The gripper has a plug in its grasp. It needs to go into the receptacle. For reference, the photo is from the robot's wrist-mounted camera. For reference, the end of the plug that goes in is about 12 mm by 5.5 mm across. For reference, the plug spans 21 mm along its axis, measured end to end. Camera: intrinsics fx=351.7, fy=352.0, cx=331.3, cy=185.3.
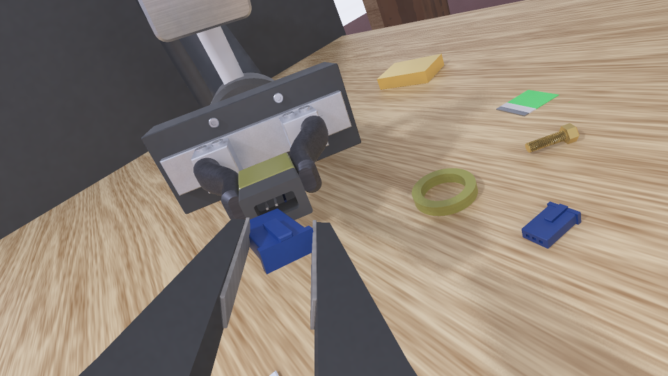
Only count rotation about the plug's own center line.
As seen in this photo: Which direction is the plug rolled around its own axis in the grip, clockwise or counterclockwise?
counterclockwise
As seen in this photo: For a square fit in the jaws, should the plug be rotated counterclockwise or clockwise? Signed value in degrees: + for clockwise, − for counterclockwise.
17.7
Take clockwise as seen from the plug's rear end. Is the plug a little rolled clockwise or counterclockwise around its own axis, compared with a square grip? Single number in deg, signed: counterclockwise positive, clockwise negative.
17.7
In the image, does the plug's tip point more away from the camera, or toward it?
away
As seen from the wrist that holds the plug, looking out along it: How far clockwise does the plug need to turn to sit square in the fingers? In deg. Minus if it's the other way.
17.7
